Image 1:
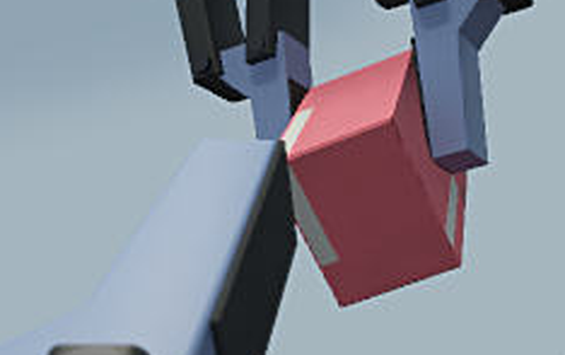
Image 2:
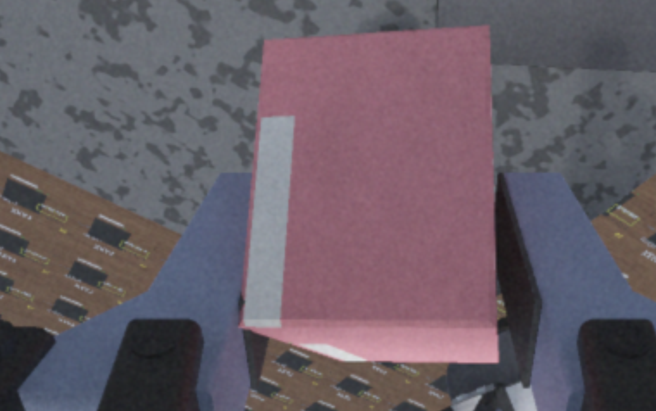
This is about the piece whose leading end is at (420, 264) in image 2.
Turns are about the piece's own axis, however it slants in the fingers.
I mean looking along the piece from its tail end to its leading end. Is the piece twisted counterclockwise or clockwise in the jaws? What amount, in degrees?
1 degree clockwise

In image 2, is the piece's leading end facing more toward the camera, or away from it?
Away
